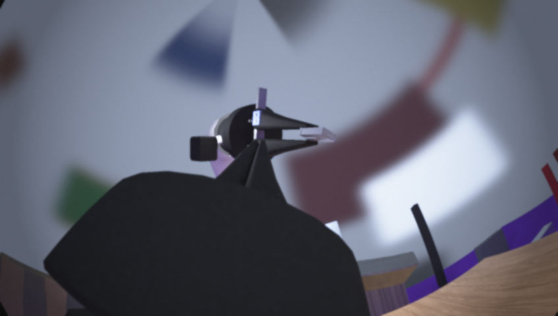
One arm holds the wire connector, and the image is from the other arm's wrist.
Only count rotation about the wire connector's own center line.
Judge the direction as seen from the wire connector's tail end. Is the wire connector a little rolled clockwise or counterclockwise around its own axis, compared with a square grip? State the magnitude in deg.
17° counterclockwise
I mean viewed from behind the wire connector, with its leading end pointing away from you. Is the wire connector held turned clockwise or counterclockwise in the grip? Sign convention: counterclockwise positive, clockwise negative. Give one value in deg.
17
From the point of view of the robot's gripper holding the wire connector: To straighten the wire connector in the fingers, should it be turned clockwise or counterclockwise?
Clockwise
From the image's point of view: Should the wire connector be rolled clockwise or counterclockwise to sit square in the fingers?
Counterclockwise
